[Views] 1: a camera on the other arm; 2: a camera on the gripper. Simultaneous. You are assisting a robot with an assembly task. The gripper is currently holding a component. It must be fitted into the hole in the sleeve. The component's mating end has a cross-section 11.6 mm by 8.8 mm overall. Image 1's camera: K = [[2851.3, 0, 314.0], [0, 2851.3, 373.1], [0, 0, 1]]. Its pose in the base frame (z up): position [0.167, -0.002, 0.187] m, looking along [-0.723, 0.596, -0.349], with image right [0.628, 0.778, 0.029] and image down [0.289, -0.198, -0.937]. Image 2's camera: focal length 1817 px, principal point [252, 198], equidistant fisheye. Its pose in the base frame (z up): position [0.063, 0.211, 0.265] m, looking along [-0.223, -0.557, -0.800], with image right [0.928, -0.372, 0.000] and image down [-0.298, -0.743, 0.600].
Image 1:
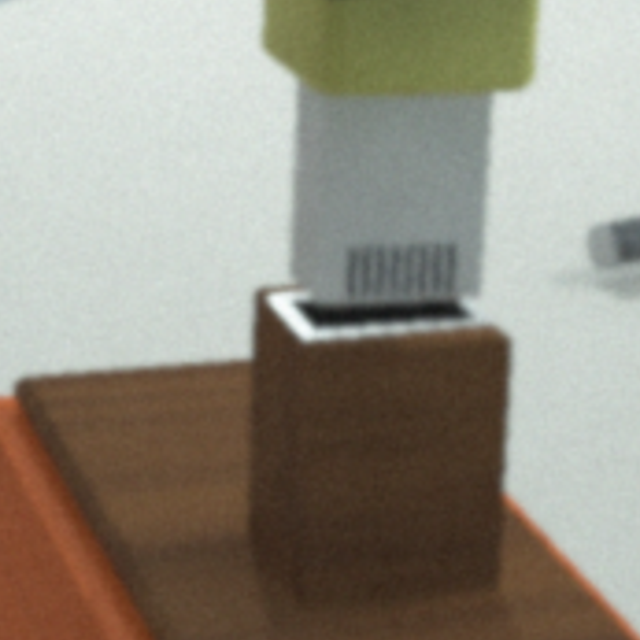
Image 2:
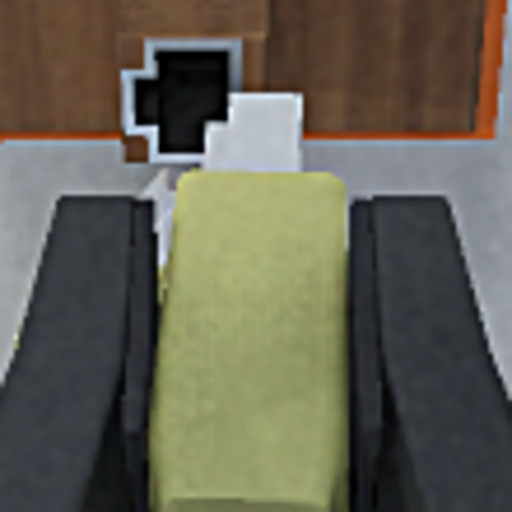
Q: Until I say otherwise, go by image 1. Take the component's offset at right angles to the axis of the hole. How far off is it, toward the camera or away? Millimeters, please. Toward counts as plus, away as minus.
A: +7.2 mm
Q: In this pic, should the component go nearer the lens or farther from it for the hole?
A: Farther
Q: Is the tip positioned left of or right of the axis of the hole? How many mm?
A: Right, 0.2 mm
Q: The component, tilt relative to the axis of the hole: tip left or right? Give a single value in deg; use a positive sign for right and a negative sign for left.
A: -0.7
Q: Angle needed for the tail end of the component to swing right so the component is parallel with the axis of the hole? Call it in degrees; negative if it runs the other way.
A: -0.7
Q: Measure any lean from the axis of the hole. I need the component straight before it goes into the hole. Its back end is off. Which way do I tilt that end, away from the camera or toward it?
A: Toward the camera.
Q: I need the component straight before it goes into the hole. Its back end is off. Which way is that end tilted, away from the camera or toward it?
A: Away from the camera.
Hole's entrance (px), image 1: [380, 310]
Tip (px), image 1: [384, 288]
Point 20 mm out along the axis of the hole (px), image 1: [391, 34]
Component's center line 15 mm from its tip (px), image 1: [395, 72]
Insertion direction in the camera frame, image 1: [-0.03, 0.94, 0.35]
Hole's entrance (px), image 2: [193, 101]
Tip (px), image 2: [265, 144]
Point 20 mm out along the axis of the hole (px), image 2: [187, 230]
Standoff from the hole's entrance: 4.0 mm
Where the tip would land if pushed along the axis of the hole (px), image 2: [265, 120]
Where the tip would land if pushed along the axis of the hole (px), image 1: [382, 344]
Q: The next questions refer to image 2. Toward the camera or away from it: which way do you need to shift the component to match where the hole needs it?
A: Toward
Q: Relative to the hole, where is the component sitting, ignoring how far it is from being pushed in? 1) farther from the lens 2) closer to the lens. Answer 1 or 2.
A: 1
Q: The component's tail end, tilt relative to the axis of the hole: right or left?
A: Left
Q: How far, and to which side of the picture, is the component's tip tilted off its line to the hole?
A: 2.0° to the right
